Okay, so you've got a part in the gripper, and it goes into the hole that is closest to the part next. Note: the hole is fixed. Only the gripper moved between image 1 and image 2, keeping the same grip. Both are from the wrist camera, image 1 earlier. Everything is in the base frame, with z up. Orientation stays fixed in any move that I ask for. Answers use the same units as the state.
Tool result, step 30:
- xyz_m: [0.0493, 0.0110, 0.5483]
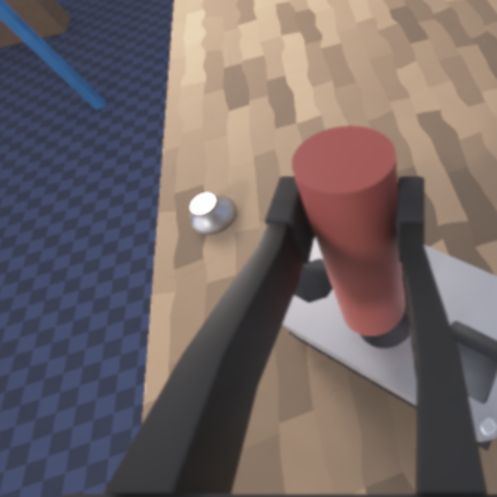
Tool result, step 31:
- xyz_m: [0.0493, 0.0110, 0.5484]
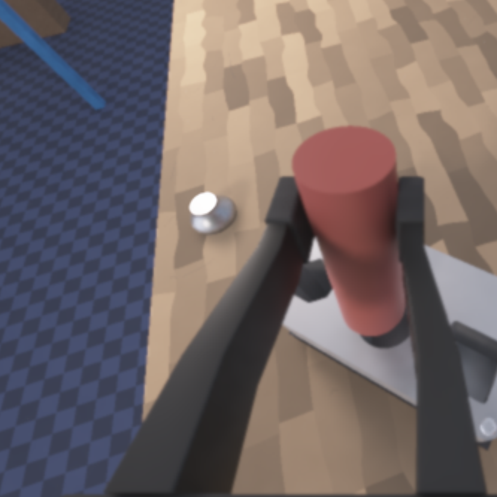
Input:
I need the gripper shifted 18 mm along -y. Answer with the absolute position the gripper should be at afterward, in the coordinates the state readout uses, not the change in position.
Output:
[0.0493, -0.0070, 0.5484]

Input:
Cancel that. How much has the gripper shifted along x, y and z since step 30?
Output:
[0.0000, 0.0000, 0.0001]
